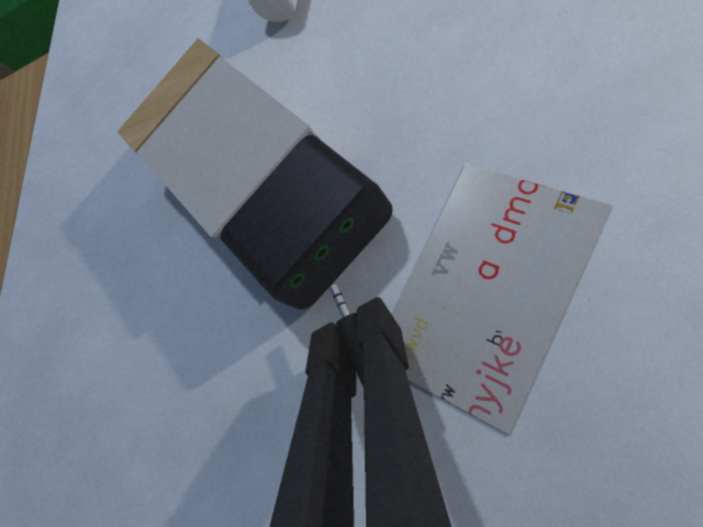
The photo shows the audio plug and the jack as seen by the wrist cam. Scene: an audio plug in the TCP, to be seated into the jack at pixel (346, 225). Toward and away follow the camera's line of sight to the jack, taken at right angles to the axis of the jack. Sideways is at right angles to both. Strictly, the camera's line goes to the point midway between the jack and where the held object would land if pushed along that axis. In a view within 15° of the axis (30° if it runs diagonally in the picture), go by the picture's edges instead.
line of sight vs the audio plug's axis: 68 degrees
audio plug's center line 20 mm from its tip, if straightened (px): (369, 321)
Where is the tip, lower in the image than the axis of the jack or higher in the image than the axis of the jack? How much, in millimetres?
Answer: lower, 19.2 mm
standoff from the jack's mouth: 9.5 mm
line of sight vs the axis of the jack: 59 degrees
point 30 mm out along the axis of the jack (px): (405, 277)
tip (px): (332, 285)
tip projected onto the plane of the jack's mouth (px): (316, 269)
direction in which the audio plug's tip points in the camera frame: [-0.39, -0.83, 0.39]
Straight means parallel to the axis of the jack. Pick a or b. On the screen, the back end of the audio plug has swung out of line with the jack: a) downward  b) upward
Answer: a
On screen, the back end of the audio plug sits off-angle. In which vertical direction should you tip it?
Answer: Up
